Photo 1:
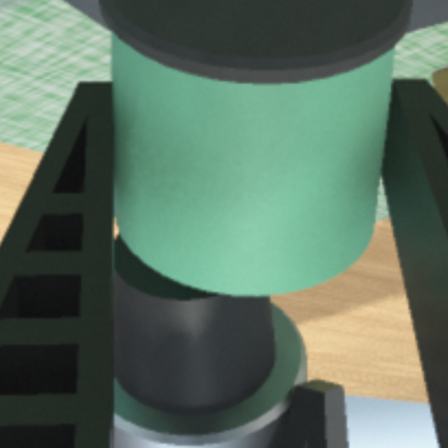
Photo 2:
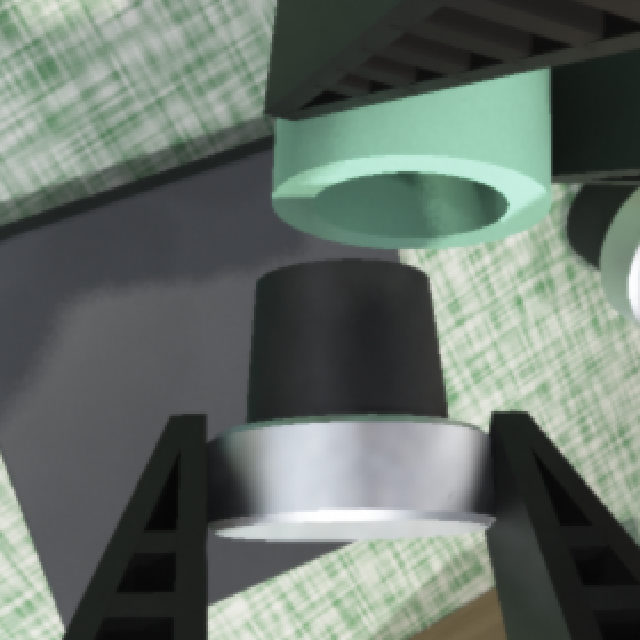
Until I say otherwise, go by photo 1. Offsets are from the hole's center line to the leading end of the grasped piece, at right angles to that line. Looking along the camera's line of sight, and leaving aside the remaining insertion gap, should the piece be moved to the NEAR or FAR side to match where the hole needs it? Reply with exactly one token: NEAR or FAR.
NEAR

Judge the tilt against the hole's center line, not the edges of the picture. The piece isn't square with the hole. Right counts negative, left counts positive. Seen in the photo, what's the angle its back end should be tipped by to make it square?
3.5°

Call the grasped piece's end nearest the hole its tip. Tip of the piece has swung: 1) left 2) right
1

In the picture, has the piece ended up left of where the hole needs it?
Yes
